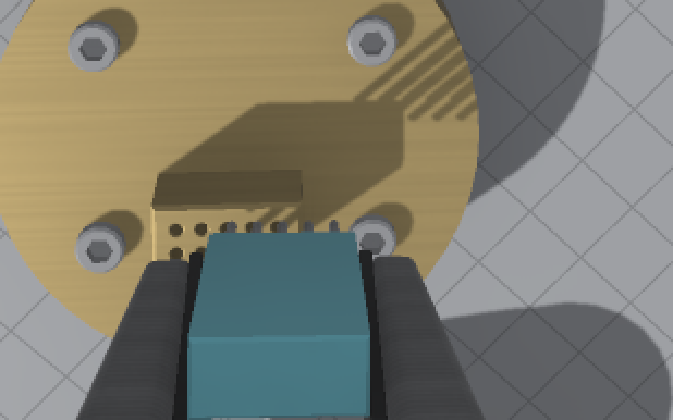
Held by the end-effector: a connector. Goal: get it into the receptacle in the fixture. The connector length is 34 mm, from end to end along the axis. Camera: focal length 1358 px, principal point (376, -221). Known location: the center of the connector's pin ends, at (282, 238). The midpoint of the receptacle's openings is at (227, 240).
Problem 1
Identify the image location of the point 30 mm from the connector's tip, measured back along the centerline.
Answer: (279, 357)
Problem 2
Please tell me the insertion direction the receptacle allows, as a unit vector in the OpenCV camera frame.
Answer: [-0.06, -0.15, 0.99]
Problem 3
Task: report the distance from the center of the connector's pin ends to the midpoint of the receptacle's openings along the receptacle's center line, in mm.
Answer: 1 mm
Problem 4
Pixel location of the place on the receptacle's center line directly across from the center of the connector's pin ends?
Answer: (226, 248)
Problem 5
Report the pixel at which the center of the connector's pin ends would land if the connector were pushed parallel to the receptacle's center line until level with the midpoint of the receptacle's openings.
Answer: (282, 231)
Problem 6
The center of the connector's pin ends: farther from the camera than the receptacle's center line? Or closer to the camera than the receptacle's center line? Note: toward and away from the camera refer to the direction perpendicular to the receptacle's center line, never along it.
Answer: closer
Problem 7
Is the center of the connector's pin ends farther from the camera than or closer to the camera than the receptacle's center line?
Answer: closer
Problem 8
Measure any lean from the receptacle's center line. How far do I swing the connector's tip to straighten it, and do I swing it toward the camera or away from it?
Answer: 10.4°, toward the camera
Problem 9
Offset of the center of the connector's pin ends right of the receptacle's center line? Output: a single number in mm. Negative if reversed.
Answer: 6
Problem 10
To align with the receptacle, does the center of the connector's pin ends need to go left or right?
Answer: left
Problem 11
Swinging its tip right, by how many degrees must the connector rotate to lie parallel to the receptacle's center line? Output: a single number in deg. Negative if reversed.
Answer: -0.7
